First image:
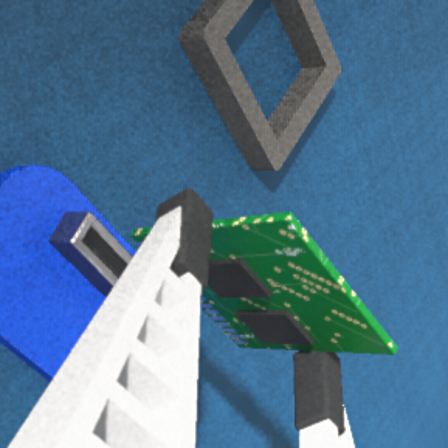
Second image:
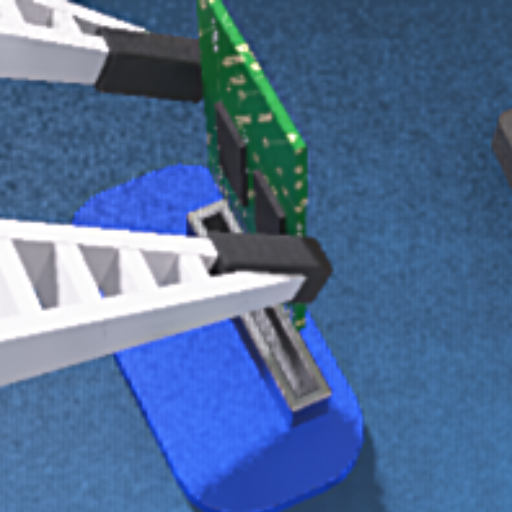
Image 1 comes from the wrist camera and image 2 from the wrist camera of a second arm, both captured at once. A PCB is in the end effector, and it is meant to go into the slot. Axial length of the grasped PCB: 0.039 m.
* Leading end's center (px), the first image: (189, 292)
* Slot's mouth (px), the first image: (142, 289)
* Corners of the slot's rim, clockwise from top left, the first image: (92, 225), (192, 331), (185, 344), (83, 240)
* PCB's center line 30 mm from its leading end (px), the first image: (307, 289)
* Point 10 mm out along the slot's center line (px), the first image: (178, 292)
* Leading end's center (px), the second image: (256, 248)
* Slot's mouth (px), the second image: (258, 301)
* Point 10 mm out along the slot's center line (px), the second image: (261, 269)
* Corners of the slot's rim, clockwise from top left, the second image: (201, 217), (220, 209), (317, 387), (297, 396)
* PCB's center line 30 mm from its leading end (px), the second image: (250, 106)
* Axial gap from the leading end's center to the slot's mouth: 14 mm
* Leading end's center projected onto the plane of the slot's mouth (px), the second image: (252, 295)
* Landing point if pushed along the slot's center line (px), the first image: (137, 287)
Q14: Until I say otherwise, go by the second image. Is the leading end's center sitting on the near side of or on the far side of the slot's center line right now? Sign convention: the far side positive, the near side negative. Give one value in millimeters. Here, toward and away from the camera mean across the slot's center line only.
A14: 1
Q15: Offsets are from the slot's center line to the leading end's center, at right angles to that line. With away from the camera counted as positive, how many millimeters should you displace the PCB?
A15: -1 mm
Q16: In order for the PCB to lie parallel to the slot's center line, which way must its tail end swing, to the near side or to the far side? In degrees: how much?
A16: Near side, 7°
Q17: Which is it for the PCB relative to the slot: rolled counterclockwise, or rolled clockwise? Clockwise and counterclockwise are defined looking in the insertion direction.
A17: Clockwise
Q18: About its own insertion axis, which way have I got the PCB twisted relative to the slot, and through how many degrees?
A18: Clockwise, through 3 degrees.
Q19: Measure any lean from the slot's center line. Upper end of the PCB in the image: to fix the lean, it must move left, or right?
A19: right
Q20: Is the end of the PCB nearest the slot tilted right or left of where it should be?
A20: right
